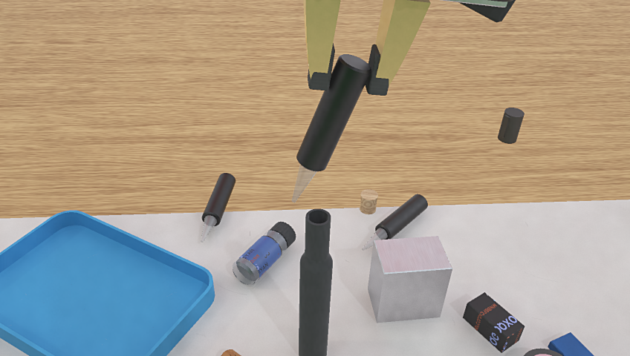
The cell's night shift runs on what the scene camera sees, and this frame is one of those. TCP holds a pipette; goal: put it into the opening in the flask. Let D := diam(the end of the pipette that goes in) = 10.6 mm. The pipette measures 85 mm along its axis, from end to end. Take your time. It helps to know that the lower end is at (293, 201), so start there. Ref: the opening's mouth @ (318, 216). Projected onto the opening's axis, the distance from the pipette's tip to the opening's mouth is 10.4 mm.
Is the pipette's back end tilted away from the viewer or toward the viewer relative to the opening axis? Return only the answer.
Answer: away
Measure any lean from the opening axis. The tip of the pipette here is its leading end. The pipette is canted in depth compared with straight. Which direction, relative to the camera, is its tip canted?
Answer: Toward the camera
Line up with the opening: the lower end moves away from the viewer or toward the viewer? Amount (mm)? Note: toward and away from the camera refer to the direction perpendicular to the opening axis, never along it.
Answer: 0.4 mm toward
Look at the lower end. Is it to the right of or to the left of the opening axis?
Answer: left
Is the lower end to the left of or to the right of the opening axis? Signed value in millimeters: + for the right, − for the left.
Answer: -13.7
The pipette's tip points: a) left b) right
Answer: a
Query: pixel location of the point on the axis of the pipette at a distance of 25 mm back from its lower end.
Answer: (309, 165)
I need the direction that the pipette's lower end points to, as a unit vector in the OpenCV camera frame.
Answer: [-0.36, 0.77, 0.53]
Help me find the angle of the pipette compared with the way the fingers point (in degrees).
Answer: 13
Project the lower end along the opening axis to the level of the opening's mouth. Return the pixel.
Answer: (293, 215)
